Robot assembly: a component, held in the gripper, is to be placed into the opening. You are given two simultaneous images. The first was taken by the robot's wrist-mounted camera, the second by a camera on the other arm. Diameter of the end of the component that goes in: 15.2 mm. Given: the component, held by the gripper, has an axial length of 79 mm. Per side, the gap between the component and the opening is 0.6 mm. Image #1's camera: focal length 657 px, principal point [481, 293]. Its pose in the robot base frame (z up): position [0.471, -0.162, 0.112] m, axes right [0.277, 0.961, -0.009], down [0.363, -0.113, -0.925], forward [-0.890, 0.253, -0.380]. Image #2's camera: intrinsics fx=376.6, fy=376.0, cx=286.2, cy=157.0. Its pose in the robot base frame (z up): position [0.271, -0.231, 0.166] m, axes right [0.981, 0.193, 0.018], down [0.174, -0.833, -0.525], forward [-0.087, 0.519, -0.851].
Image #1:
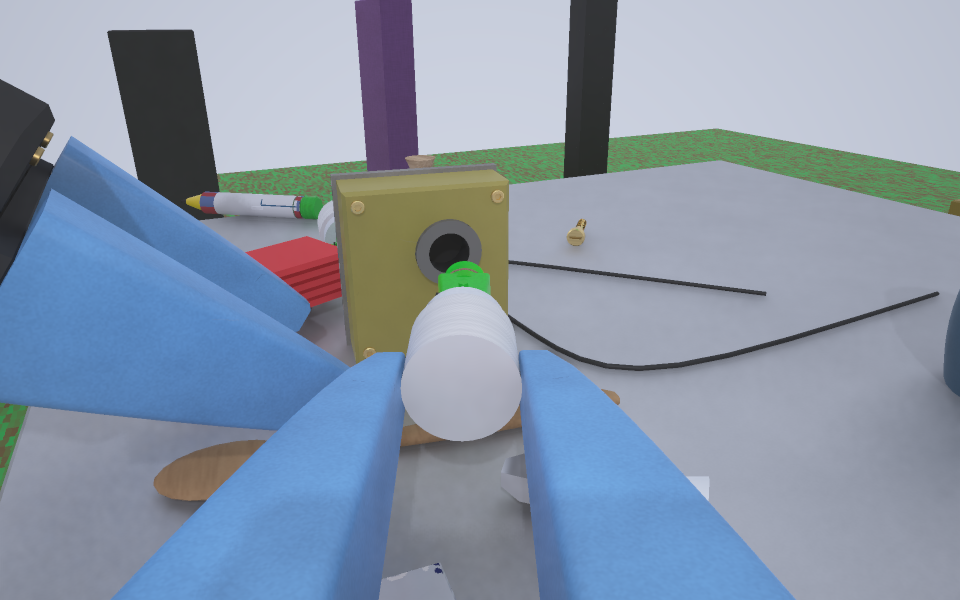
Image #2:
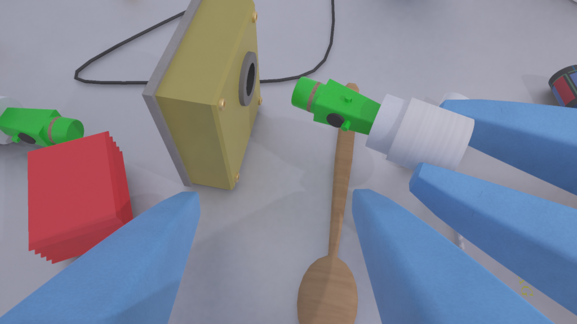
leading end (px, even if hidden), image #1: [464, 280]
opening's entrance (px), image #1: [449, 253]
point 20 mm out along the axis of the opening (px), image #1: [462, 270]
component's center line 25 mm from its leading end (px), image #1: [463, 306]
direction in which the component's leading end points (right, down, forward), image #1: [-0.01, -0.37, 0.93]
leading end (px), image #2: [297, 90]
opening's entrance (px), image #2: [250, 79]
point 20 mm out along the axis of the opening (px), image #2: [290, 86]
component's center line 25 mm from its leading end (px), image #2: [344, 108]
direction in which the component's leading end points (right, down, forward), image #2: [-0.89, -0.38, 0.23]
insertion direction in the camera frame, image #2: [-0.98, -0.17, 0.09]
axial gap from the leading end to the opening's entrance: 23.7 mm
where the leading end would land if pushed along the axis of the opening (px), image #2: [250, 83]
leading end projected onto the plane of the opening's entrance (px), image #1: [449, 259]

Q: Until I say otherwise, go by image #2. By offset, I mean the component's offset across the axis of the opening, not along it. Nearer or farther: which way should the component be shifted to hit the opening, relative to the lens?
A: Nearer

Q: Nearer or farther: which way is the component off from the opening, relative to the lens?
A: Farther

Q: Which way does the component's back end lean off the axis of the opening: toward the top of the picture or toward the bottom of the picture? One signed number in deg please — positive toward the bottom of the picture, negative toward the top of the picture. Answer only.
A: 11

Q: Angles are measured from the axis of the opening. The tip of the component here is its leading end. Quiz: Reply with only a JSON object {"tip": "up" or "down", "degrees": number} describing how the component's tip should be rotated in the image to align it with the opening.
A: {"tip": "down", "degrees": 11}

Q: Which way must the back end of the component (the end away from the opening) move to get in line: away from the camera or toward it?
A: Away from the camera
